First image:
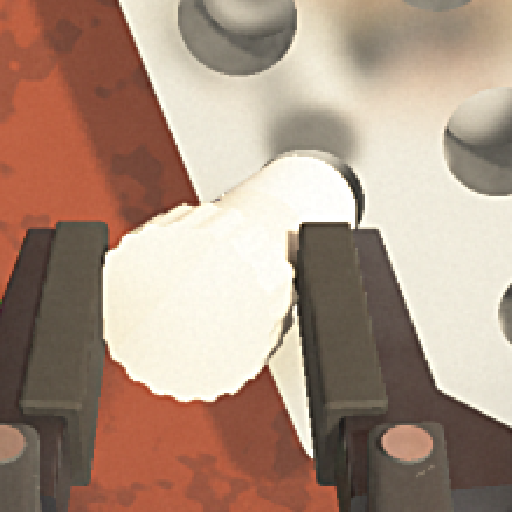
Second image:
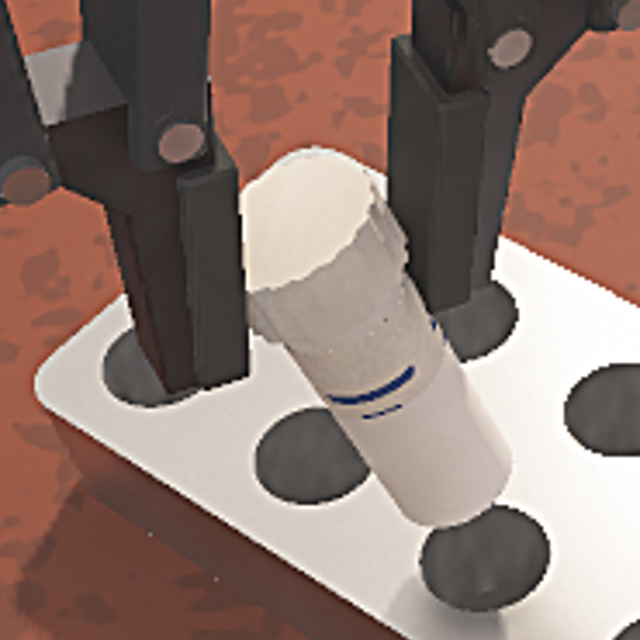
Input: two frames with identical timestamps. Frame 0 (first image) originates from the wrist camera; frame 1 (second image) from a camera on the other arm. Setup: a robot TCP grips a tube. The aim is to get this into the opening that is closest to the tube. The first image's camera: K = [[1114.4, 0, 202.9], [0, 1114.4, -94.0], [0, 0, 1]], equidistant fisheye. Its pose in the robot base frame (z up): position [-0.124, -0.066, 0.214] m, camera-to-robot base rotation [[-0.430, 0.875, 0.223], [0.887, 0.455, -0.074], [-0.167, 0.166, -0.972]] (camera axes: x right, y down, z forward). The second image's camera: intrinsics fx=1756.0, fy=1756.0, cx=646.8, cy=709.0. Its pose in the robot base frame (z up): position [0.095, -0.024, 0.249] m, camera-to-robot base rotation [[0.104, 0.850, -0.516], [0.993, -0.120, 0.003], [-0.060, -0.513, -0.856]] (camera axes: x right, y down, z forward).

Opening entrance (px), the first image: (307, 202)
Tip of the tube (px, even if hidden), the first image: (301, 210)
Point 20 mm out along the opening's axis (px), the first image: (295, 260)
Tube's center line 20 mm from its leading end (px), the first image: (259, 247)
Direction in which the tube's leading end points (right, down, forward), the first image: [0.36, 0.01, 0.93]
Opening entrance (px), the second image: (485, 556)
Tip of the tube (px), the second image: (457, 481)
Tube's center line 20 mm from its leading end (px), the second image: (393, 382)
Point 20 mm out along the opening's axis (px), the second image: (463, 466)
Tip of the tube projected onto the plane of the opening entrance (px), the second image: (470, 535)
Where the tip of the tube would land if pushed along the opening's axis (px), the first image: (308, 177)
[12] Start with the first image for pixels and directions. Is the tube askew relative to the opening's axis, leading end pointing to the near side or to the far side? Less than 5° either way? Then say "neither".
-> Far side
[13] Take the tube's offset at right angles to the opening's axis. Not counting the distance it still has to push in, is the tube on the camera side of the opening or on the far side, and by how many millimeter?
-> On the camera side, 4.3 mm.
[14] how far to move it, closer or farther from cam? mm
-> farther, 4.3 mm
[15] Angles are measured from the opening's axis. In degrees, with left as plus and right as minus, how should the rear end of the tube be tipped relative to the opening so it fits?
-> -13°
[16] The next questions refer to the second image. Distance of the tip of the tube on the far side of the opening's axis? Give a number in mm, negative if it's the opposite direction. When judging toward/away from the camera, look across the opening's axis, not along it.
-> 4.2
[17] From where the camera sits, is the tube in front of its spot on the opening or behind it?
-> behind
